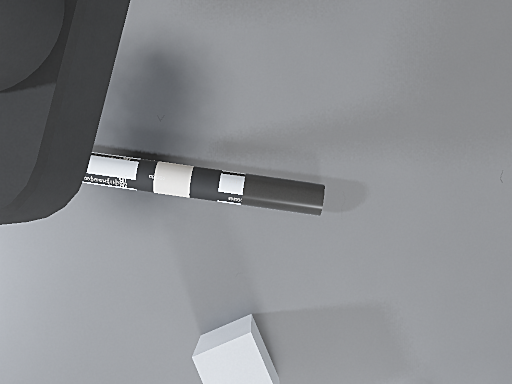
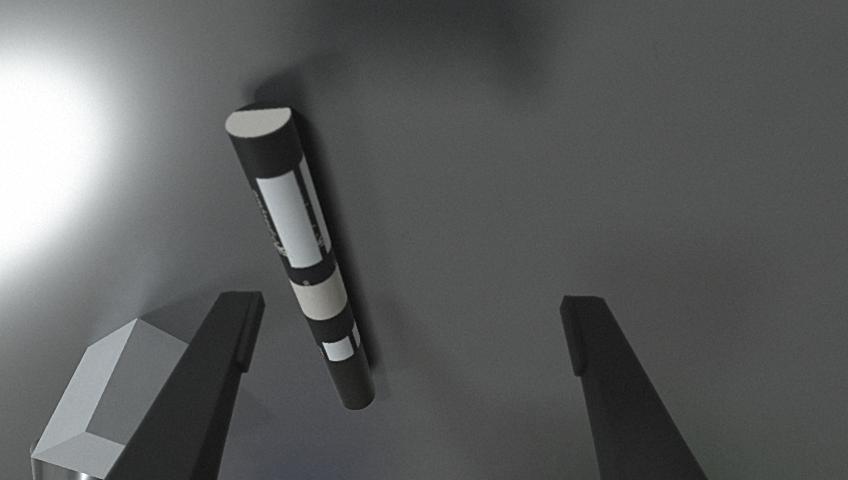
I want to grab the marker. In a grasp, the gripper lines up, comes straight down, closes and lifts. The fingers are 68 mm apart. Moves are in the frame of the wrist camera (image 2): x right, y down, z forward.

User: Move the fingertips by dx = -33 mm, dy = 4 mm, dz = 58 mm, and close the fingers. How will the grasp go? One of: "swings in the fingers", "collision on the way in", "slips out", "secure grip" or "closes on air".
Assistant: secure grip

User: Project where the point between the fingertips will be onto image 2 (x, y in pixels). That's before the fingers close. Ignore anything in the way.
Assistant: (319, 292)
